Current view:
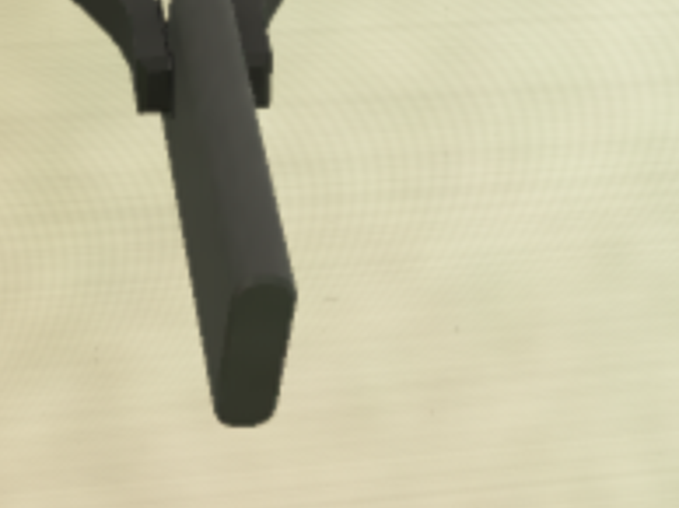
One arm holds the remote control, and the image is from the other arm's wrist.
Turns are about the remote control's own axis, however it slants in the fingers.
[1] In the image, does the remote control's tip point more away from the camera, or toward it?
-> Toward
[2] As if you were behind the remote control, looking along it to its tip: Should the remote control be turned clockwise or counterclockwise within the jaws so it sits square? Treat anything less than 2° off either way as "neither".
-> Clockwise
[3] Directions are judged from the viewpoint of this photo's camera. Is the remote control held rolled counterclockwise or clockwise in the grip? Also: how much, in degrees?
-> Clockwise, 5.3°
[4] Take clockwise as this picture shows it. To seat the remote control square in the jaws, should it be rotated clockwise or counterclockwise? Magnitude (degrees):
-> Counterclockwise, 5.3°
